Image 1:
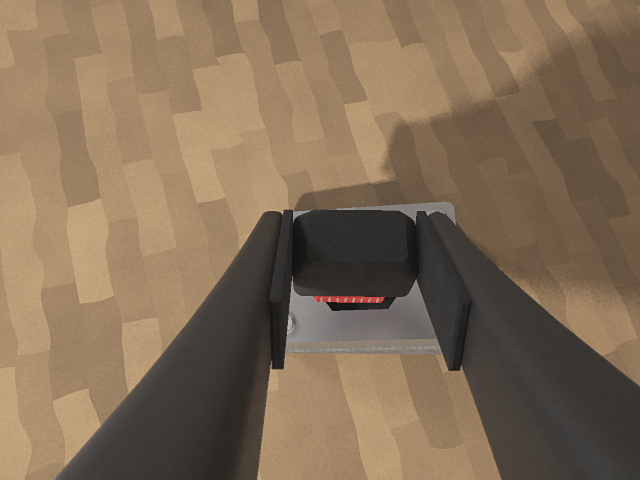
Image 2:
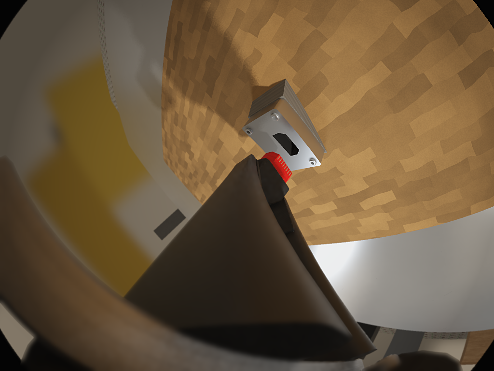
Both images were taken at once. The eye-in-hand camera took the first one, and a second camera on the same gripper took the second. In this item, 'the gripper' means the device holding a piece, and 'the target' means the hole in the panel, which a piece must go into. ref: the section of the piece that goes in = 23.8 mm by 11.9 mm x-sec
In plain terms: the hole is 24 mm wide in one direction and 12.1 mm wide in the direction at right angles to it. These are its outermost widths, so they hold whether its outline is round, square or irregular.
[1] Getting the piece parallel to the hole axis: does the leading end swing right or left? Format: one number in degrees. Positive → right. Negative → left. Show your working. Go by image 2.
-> Leading end at (280, 164)
20 mm back along its center line: (264, 184)
If it were straight, that would be at (269, 187)
The difference has a component of 5.9 px left
At about 1.53 px/mm, that's 5.9 / 1.53 = 3.9 mm
Its rear end leans asin(3.9 / 20) = 11° that way, so its leading end points right
Answer: -11
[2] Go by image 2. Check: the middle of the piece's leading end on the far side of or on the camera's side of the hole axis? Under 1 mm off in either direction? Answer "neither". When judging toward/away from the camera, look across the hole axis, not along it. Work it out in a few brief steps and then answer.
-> Image 2: leading end at (280, 164), hole at (287, 144)
Image 1: leading end at (348, 281), hole at (359, 290)
Let g be the gap along the axis, d the offset away from image 2's camera, and s the offset to the right in image 2
s ≈ 2.4 mm
In image 2 it looks 15.0 mm out along the axis: 0.76 g + 0.65 d - 0.01 s = 15.0
In image 1 it looks 3.3 mm out along the axis: 0.26 g + 0.93 d - 0.24 s = 3.3
Solving: g = 21.3 mm, d = -1.8 mm
Answer: Camera's side
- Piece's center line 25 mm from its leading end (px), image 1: (355, 241)
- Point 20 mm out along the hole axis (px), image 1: (352, 272)
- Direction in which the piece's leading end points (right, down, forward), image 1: [-0.01, 0.42, 0.91]
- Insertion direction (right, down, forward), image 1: [0.16, 0.34, 0.93]
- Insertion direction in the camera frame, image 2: [0.45, -0.80, 0.40]
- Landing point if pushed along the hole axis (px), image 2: (290, 144)
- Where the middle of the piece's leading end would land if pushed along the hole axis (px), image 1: (356, 299)
